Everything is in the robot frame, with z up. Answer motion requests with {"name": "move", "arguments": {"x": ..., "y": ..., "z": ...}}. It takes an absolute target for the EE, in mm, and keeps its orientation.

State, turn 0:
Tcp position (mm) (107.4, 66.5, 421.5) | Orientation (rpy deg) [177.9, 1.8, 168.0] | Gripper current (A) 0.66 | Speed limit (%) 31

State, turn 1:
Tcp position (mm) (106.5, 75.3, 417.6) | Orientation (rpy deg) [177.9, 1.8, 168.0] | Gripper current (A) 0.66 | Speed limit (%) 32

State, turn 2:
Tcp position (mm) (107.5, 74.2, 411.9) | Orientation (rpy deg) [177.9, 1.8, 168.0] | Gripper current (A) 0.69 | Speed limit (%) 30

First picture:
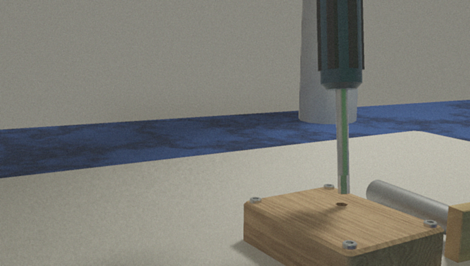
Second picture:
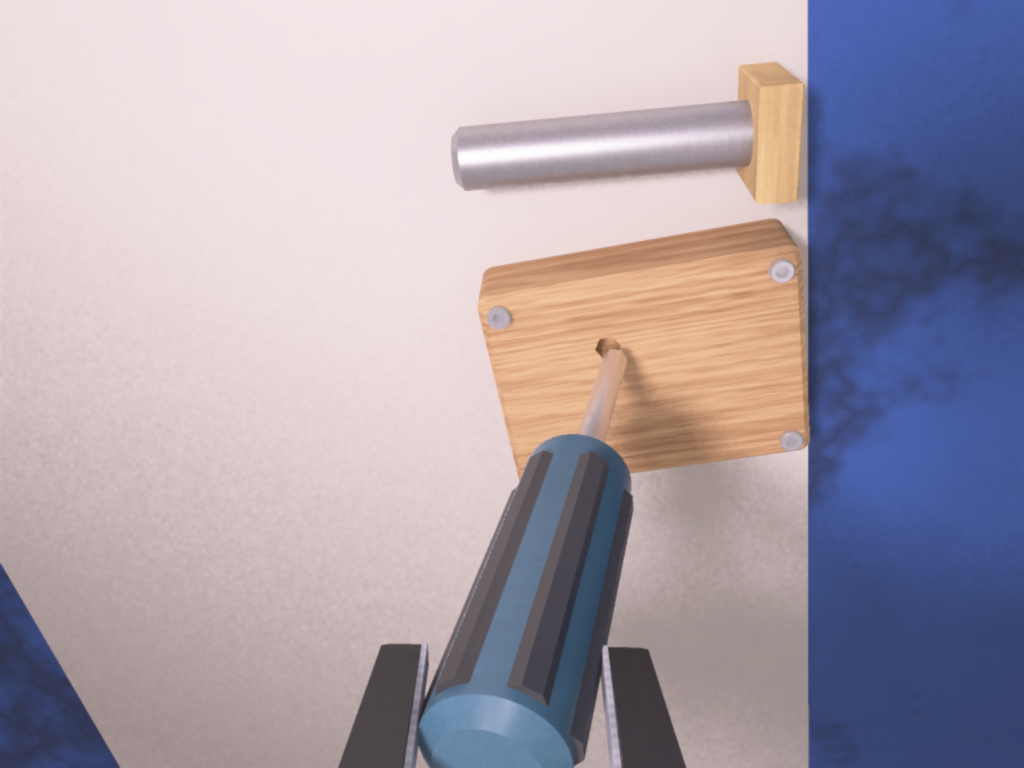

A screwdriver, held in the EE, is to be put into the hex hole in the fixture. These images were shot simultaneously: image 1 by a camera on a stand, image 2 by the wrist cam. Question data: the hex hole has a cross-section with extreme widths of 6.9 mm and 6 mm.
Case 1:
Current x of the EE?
107.5
